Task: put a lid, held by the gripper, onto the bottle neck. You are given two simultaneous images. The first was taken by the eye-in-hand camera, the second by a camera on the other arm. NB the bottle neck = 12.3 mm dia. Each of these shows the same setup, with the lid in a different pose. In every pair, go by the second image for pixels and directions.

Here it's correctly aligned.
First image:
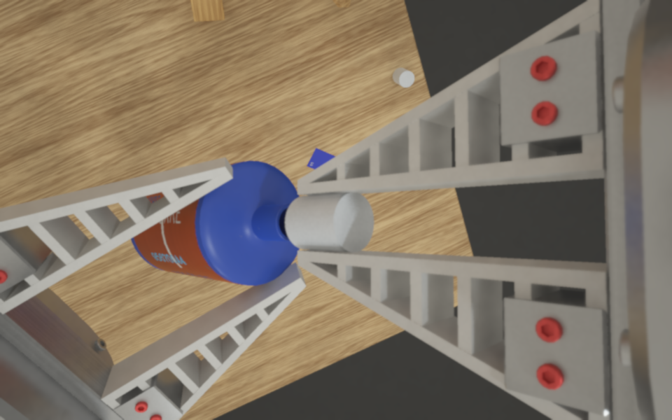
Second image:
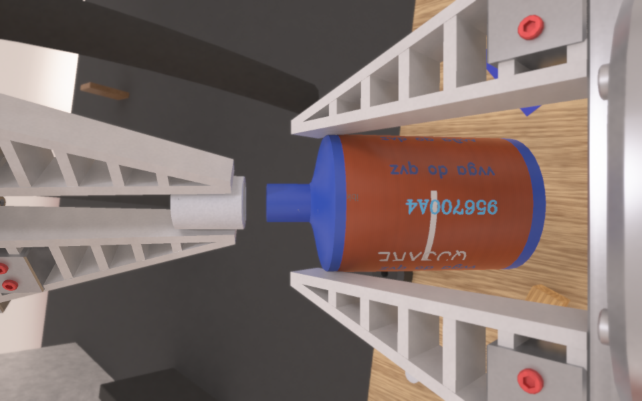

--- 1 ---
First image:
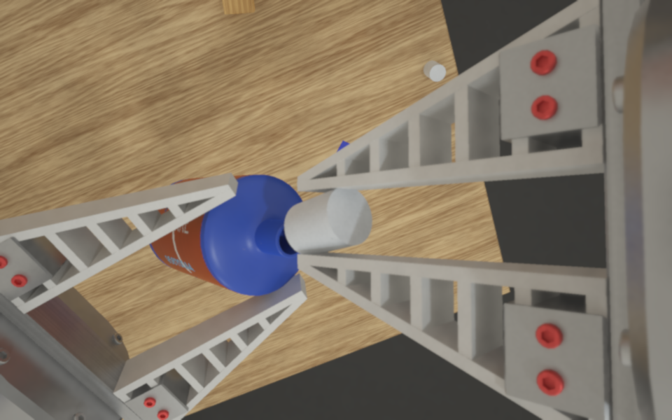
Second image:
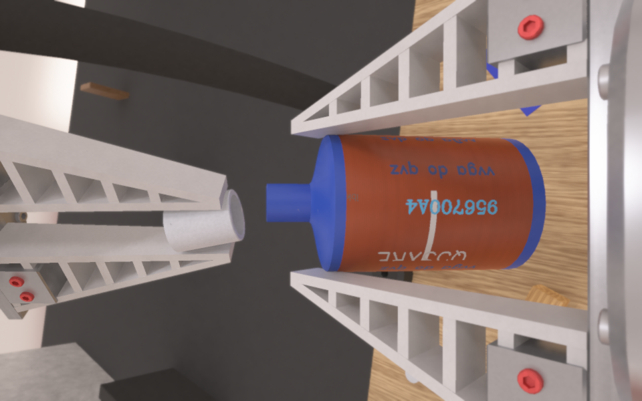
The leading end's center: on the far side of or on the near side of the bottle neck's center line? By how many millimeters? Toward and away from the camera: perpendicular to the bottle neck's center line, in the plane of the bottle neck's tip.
far side, 1.7 mm
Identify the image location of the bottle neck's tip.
(266, 202)
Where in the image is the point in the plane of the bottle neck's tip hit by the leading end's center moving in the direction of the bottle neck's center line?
(266, 214)

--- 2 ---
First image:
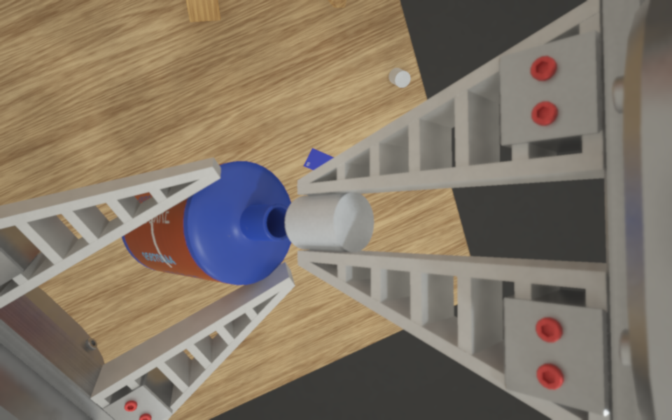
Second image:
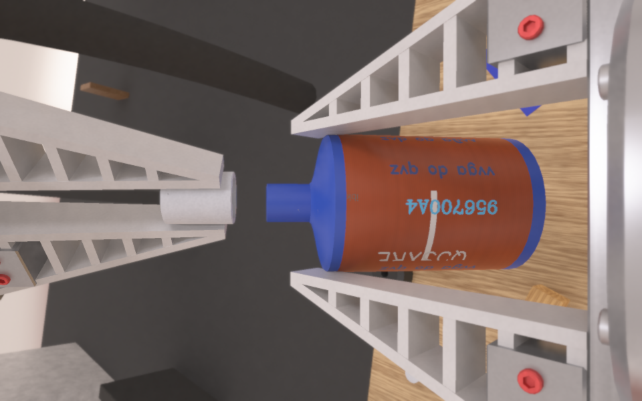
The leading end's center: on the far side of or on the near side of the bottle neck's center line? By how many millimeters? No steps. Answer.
far side, 1.8 mm
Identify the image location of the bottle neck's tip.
(266, 202)
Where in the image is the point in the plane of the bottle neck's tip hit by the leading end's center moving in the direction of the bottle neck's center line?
(266, 198)

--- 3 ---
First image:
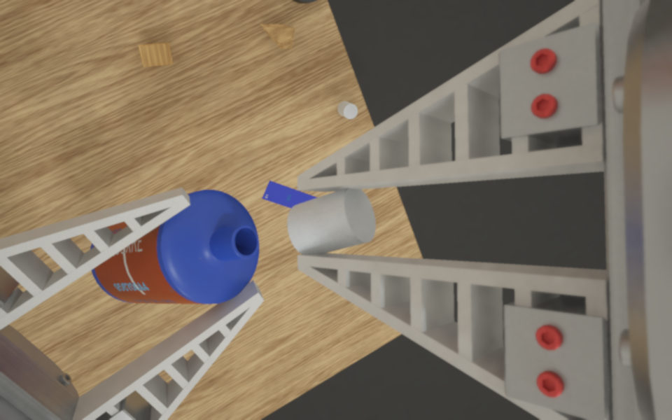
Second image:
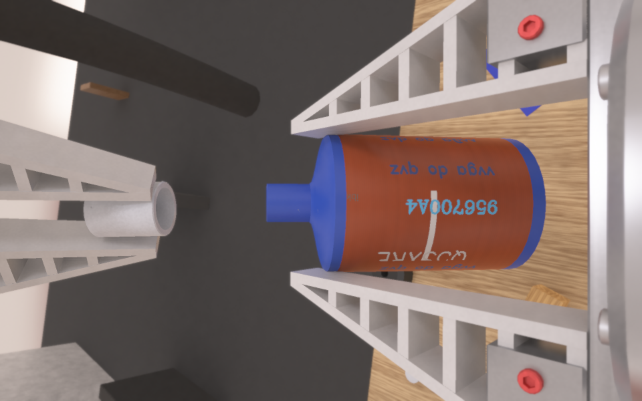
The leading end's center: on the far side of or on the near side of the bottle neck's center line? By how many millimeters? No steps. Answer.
near side, 0.9 mm
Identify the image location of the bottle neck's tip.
(266, 202)
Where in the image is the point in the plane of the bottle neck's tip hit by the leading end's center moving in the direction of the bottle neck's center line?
(266, 208)
